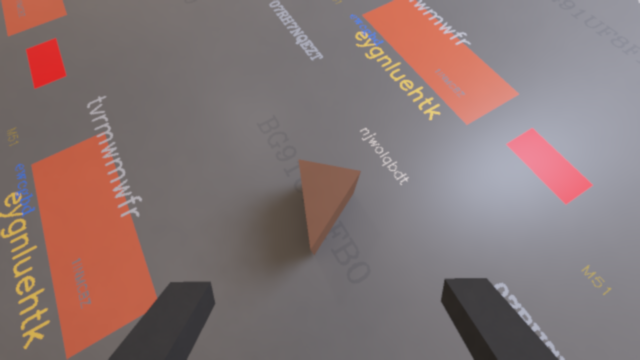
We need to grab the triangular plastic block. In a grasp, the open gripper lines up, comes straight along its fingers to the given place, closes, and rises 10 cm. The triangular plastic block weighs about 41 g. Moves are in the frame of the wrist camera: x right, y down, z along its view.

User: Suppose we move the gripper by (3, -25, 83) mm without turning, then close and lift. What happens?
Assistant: It's held firmly, and lifts cleanly.
